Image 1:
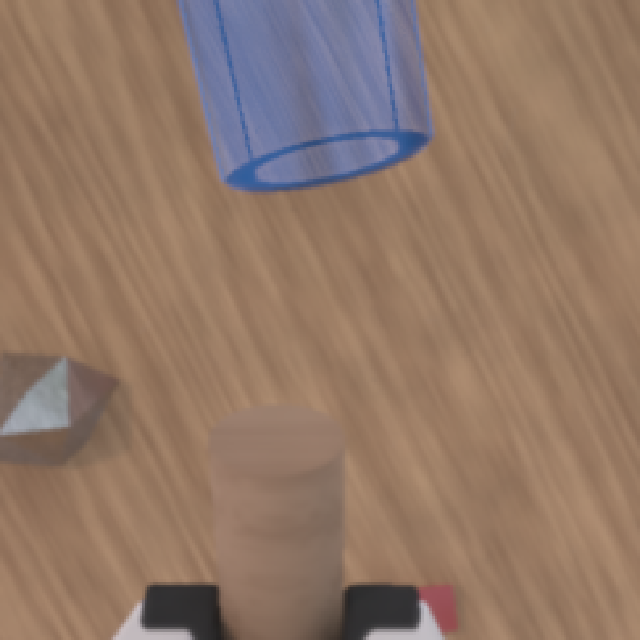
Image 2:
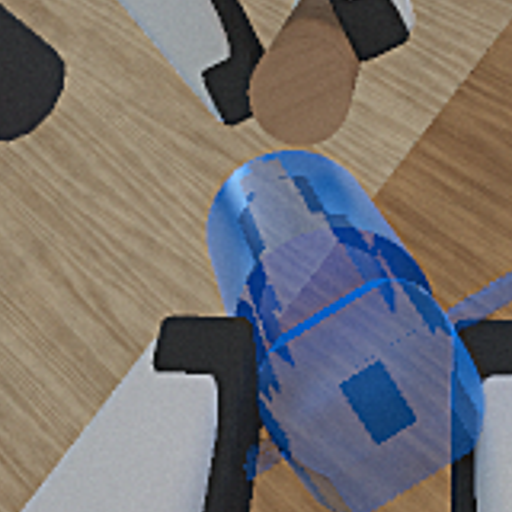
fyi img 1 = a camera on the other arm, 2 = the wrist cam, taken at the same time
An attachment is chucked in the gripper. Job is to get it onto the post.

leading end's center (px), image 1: [326, 159]
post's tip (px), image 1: [276, 438]
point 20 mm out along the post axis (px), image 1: [265, 94]
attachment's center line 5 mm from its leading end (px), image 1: [309, 66]
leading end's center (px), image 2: [290, 232]
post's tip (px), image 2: [299, 95]
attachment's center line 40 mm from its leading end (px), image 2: [398, 451]
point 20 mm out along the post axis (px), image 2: [276, 148]
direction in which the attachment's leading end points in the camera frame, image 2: [-0.24, -0.37, 0.90]
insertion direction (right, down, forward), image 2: [-0.02, -0.37, 0.93]
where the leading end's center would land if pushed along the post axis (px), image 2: [305, 185]
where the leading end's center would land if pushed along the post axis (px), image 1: [327, 384]

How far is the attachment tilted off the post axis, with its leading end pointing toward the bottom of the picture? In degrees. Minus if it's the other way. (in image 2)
-1

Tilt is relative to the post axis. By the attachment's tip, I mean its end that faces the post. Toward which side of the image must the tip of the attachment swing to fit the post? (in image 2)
Right

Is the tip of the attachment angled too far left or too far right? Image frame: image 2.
Too far left

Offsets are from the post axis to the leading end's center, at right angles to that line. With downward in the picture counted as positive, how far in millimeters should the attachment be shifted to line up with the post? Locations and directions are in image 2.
-7.6 mm

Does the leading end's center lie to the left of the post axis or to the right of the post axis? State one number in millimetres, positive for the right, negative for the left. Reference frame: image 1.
3.3

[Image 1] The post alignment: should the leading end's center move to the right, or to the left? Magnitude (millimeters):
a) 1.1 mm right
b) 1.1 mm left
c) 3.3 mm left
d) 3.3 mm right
c
